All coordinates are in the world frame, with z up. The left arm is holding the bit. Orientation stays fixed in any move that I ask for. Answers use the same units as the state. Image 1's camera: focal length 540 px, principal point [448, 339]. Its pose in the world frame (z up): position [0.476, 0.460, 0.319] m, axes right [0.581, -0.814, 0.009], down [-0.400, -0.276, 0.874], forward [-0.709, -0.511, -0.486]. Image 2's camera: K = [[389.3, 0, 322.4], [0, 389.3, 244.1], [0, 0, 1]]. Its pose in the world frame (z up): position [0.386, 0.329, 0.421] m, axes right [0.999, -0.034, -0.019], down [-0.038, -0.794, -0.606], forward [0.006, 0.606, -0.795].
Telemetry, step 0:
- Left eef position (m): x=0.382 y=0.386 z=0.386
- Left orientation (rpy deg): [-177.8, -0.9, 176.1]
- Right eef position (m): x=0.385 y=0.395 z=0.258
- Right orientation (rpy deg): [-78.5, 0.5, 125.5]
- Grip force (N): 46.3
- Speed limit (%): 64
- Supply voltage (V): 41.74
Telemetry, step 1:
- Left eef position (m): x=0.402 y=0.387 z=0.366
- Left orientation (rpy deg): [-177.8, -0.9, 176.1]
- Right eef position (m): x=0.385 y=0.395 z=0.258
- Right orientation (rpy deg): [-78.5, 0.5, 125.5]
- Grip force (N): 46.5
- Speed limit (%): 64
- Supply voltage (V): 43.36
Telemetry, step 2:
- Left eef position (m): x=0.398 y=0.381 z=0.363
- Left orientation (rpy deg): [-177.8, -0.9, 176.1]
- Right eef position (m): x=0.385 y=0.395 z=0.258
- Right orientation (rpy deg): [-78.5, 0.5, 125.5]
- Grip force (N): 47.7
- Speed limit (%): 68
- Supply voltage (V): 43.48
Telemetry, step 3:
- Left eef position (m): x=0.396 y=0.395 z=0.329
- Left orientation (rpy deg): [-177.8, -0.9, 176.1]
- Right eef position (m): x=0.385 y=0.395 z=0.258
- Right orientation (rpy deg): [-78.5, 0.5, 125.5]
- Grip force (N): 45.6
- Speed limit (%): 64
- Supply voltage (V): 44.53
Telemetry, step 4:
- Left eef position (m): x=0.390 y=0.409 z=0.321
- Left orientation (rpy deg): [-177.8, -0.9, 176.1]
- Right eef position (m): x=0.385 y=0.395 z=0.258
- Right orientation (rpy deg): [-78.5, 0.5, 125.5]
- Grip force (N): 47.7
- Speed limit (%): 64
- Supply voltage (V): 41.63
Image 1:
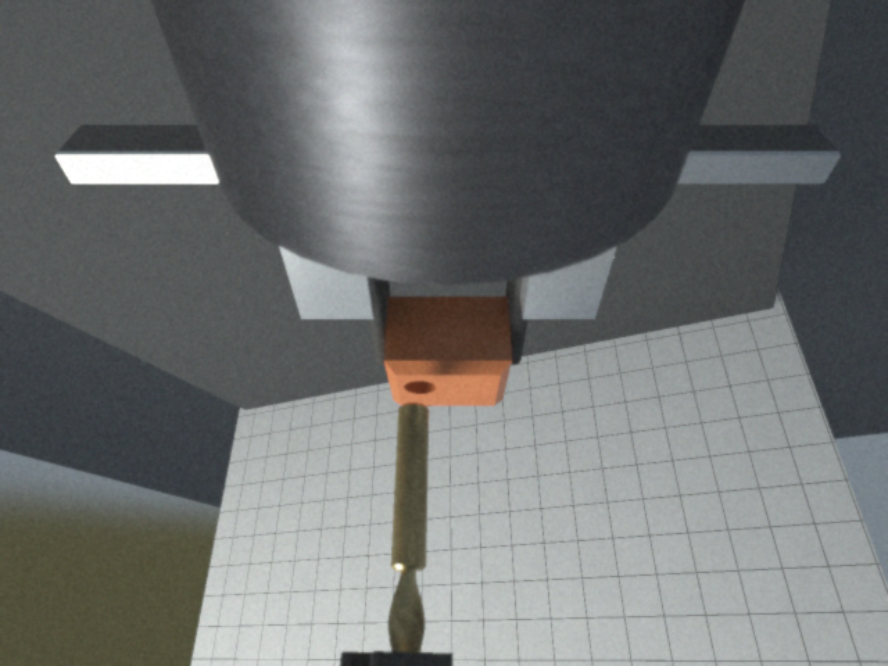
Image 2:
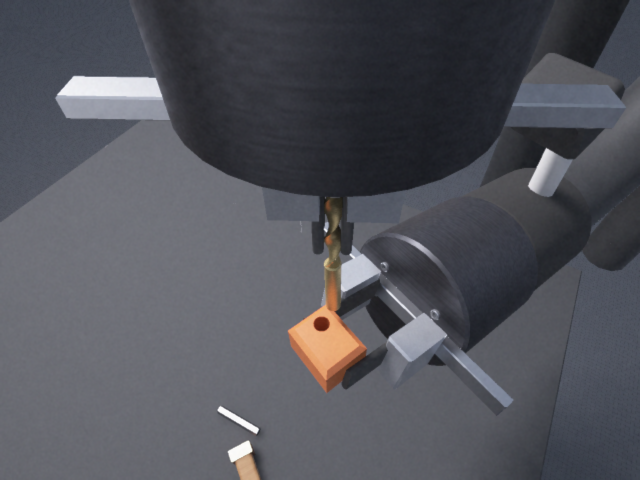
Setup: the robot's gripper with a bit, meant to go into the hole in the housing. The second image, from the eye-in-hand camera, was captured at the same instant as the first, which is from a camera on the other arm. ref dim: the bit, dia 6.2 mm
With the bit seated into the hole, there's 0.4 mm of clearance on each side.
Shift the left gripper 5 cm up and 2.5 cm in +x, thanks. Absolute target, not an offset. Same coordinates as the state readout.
x=0.415 y=0.409 z=0.371

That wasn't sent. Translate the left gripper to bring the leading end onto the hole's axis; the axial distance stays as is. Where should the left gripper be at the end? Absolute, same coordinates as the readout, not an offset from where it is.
x=0.385 y=0.404 z=0.321

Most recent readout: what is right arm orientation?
[-78.5, 0.5, 125.5]
